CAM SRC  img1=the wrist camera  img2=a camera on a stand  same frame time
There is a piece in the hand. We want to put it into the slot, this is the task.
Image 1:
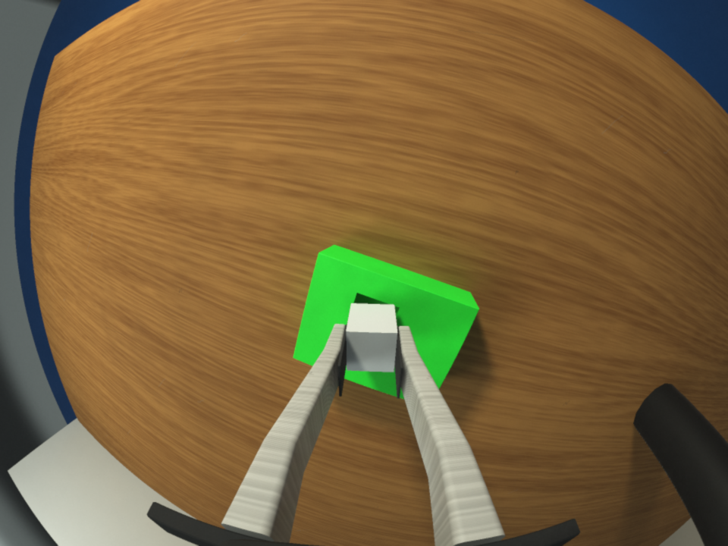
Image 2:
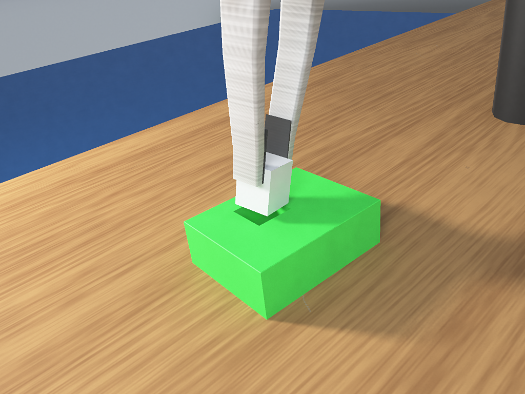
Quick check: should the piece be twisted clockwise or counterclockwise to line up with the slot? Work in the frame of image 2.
clockwise
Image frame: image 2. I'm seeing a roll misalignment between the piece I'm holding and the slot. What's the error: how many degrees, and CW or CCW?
16° CCW
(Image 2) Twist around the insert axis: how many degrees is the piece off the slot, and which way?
16°, counterclockwise
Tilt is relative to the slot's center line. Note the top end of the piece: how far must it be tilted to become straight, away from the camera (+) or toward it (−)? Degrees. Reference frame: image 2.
-3°
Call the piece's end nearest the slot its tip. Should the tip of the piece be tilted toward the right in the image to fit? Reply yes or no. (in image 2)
yes
